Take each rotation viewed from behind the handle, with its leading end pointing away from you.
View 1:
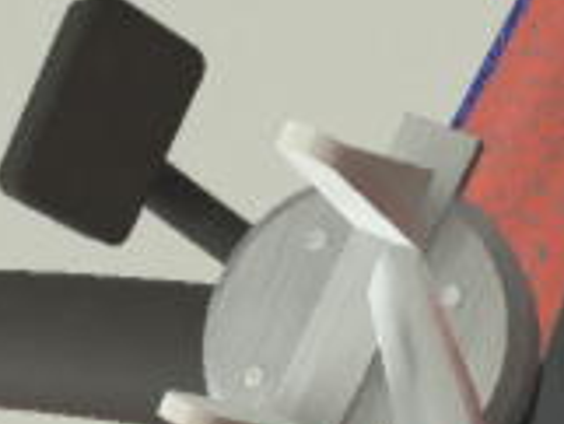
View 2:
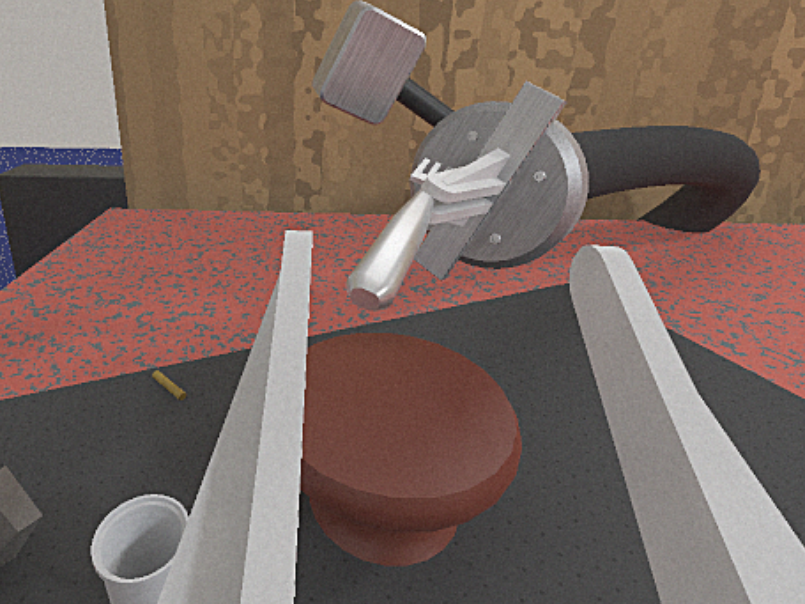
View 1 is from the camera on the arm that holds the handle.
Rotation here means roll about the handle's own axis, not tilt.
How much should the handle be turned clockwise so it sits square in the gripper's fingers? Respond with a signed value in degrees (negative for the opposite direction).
-10
